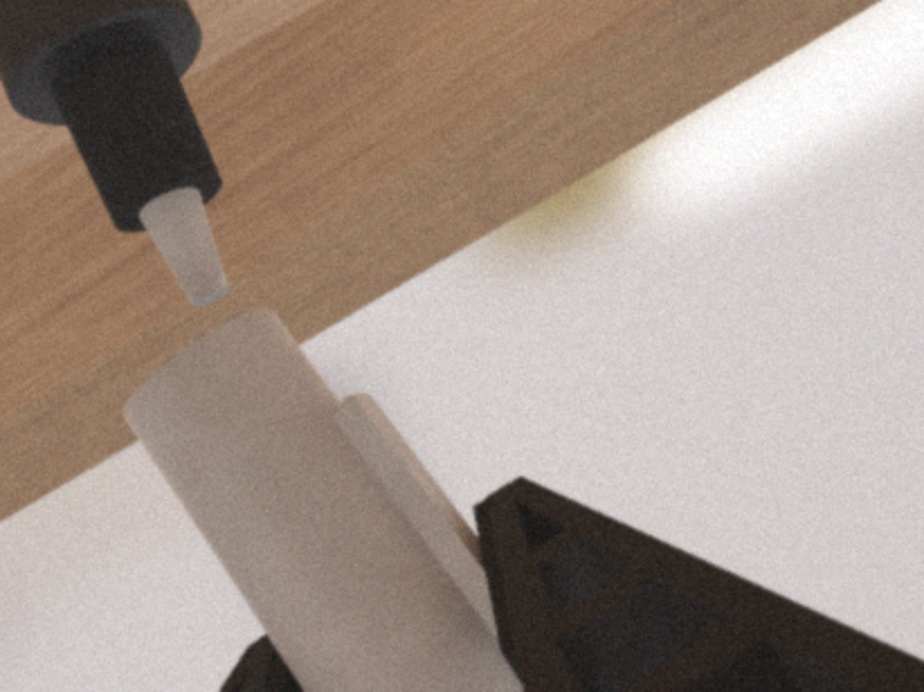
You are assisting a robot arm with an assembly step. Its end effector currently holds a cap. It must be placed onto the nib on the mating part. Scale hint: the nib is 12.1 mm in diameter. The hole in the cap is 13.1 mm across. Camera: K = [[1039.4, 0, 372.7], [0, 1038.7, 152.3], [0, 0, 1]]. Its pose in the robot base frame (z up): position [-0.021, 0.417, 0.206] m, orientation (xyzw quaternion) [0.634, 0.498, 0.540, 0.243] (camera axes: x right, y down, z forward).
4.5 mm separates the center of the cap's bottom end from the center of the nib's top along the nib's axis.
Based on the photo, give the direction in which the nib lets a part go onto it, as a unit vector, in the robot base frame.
[0.00, 0.00, -1.00]
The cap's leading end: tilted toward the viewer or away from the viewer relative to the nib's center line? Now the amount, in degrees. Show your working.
If it were straight, the cap would be seen about 79° from end-on
It's seen about 76° from end-on
Its rear end leans 79 - 76 = 3° toward the viewer, so its leading end points away from the viewer
So: Away, 3°
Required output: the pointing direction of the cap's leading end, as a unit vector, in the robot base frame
[0.06, -0.19, -0.98]
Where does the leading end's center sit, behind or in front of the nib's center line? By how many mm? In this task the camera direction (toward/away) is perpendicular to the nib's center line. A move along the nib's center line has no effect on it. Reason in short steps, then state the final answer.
Leading end at [199, 362], nib at [210, 297]
Gap along the axis ≈ 4.5 mm
Pushed straight on, it lands at [181, 319]
Its miss has a component of 7.7 px away from the viewer
Scale that way ≈ 2.6 px/mm
Offset = 7.7 / 2.6 = 3.0 mm
So: Behind, 3.0 mm
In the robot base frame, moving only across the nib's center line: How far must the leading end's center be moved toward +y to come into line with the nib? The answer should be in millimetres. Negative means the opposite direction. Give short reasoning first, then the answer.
Move to the right ≈ 3.3 mm, along [-0.02, 1.00, 0.00]
Move away from the viewer ≈ -3.0 mm, along [1.00, 0.02, 0.00]
y: 3.3 × 1.0 + -3.0 × 0.02 = 3.2 mm
So: +3.2
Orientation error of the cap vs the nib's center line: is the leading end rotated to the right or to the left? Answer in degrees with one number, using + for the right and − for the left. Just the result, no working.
-11
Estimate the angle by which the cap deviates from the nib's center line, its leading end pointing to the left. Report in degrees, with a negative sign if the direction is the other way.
+11
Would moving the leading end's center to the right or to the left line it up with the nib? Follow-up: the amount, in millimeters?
Right, 3.3 mm
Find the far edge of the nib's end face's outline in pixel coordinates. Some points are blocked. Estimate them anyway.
[212, 302]
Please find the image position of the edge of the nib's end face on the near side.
[209, 292]
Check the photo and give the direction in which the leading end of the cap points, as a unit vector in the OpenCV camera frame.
[-0.61, -0.73, 0.30]
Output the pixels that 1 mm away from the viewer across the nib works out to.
2.7
